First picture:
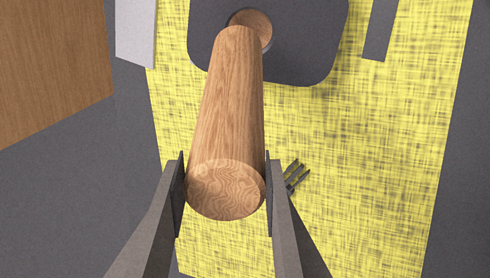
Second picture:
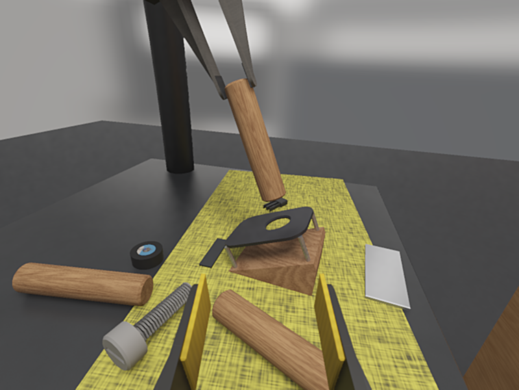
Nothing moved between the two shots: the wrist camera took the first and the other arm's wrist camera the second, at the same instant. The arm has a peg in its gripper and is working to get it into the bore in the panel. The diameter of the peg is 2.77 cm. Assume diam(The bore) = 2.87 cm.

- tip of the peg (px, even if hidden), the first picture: (237, 47)
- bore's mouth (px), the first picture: (249, 32)
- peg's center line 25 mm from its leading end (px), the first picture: (236, 66)
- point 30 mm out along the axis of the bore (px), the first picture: (250, 48)
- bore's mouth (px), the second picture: (277, 222)
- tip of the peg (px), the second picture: (274, 197)
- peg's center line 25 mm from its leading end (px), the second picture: (267, 176)
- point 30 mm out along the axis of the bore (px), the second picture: (268, 198)
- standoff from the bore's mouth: 28.7 mm
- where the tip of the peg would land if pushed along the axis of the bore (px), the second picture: (282, 220)
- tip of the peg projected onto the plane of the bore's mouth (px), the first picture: (238, 32)

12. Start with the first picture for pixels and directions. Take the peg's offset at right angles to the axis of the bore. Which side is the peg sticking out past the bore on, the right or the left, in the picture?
left

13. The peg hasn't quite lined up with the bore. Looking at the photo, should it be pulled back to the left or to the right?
It should be pulled back to the right.

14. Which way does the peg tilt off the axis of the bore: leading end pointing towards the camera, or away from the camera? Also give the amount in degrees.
4 degrees towards

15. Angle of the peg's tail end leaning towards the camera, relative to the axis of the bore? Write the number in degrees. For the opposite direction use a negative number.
-4

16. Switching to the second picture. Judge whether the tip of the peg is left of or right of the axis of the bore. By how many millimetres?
6.6 mm right

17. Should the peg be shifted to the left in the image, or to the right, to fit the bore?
It should be shifted to the left.
